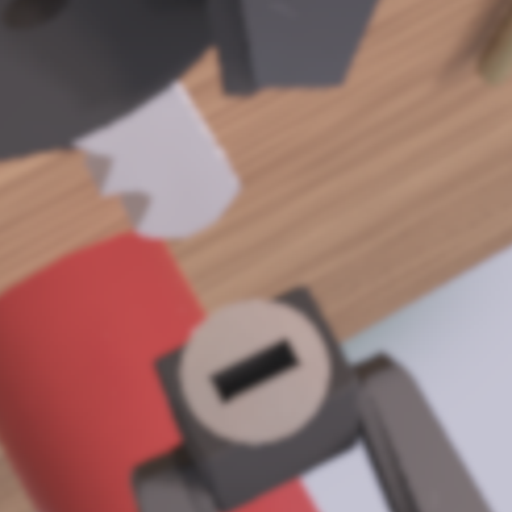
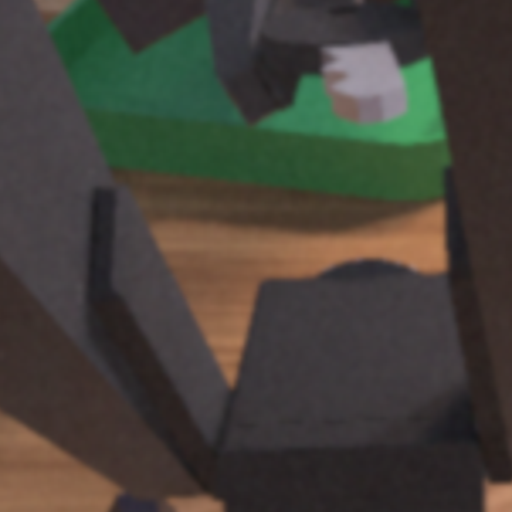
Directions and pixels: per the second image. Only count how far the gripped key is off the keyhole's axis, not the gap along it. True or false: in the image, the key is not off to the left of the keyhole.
False

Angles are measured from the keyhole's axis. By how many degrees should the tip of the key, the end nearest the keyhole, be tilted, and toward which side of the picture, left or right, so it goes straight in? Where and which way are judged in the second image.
7° to the left

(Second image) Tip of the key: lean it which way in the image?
Left

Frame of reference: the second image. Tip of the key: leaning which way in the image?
Right

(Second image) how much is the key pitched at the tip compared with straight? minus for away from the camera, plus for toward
+6°
